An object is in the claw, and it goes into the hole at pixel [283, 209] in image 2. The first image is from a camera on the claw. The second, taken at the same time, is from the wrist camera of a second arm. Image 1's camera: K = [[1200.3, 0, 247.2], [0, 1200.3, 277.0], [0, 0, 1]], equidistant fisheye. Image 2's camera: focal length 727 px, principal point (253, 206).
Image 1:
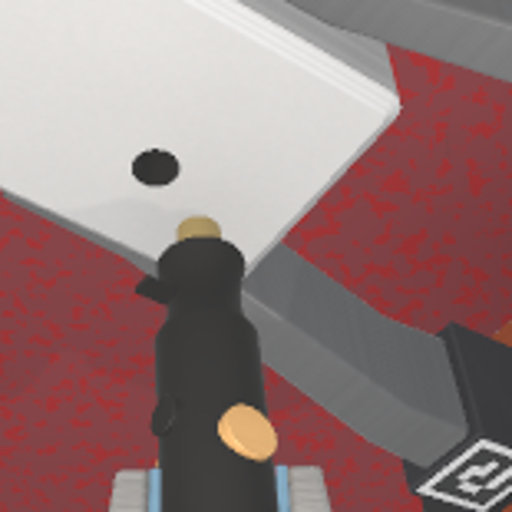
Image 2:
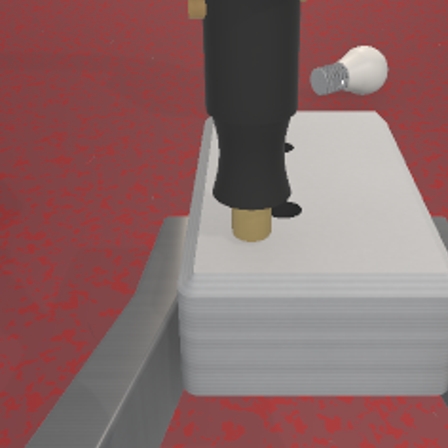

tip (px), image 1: (198, 231)
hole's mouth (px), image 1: (155, 168)
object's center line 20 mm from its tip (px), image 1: (209, 374)
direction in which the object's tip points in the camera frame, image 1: [-0.08, -0.71, 0.70]
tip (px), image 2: (251, 232)
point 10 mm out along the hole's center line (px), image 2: (284, 138)
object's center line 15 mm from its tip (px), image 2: (251, 117)
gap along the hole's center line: 1.0 mm
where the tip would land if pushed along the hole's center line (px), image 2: (251, 239)
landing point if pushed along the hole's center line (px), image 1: (198, 225)
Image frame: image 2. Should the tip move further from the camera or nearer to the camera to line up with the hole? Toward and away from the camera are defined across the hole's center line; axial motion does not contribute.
further
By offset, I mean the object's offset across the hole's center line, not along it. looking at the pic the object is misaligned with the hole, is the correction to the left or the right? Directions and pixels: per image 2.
to the right
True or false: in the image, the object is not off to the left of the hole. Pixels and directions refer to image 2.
False
